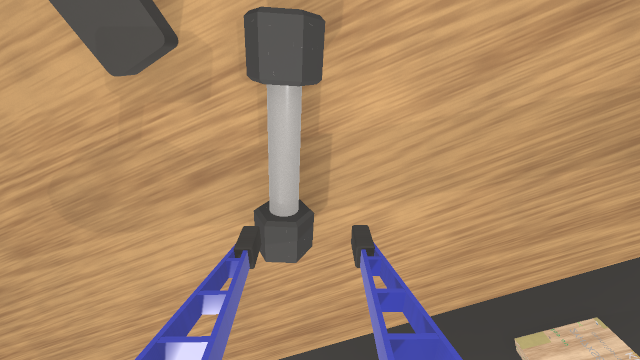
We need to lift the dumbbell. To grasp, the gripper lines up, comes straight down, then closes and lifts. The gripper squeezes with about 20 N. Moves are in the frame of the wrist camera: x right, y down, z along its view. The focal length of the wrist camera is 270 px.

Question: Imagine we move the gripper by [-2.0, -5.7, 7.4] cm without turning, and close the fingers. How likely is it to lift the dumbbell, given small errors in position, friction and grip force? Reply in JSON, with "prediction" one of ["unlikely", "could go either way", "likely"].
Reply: {"prediction": "could go either way"}
